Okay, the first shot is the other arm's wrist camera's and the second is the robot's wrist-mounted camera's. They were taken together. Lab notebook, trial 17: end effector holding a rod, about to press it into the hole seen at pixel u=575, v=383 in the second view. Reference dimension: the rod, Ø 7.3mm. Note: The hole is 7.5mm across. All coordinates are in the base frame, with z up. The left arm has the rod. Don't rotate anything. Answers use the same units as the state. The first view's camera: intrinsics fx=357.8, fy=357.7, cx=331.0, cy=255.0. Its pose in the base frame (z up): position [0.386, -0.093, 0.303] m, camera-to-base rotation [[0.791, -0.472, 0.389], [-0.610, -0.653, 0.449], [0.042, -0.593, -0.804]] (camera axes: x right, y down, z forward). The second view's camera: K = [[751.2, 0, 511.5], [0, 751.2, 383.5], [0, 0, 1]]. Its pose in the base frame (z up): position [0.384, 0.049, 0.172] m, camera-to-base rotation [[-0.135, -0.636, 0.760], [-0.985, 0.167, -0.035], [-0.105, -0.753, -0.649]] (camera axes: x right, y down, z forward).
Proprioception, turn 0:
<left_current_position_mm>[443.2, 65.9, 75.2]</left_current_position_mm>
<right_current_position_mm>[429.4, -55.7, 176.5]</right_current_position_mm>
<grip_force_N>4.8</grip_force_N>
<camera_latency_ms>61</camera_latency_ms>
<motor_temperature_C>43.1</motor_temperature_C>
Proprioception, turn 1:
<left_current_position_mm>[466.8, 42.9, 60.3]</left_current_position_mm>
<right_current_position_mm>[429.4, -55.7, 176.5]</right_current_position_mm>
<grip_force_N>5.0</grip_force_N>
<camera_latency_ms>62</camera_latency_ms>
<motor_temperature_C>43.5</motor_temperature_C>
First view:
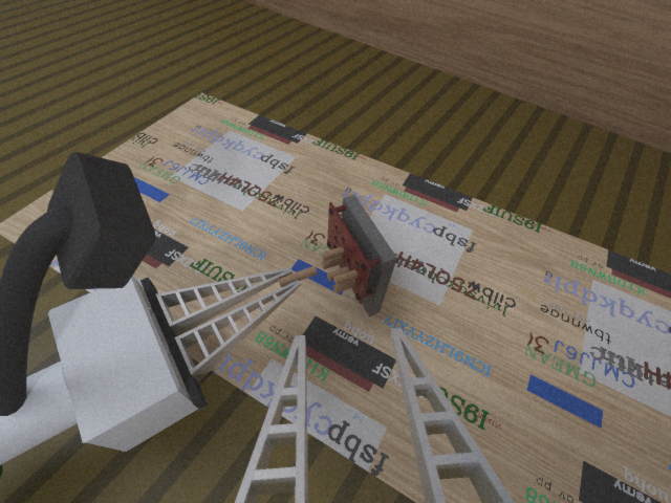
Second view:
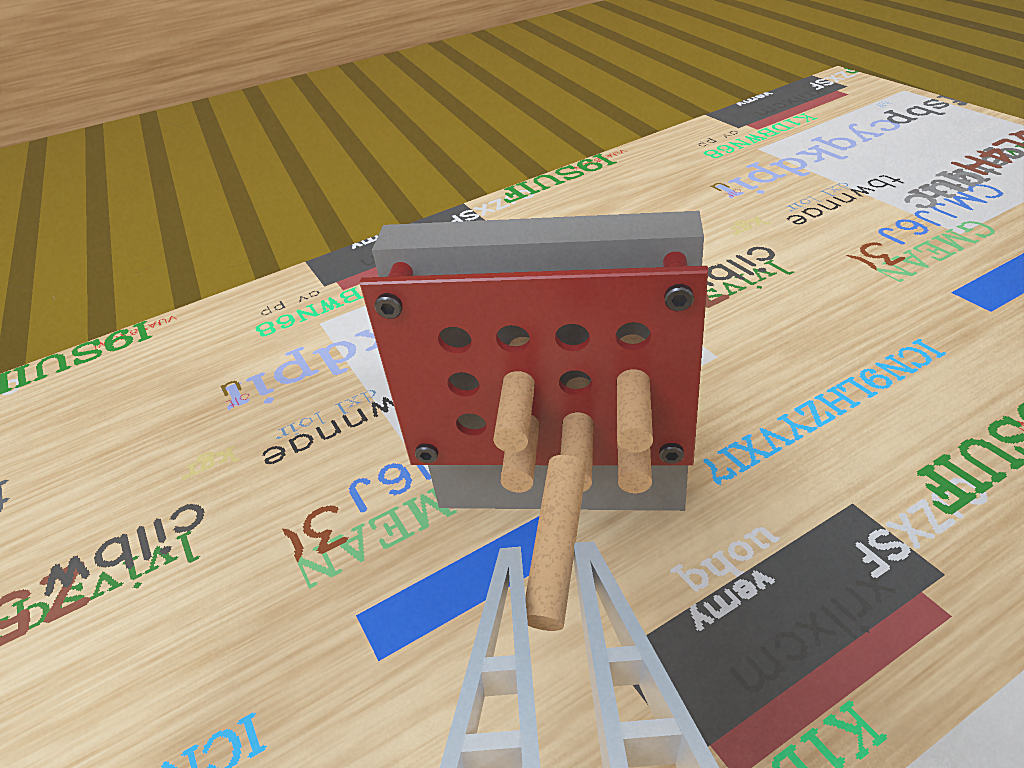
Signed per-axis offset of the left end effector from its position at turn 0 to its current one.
[23.6, -23.0, -14.9]
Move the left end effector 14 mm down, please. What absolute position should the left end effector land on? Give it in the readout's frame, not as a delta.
[466.8, 42.9, 46.3]
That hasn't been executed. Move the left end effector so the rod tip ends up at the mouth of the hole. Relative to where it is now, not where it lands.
[28.7, -7.1, -4.9]
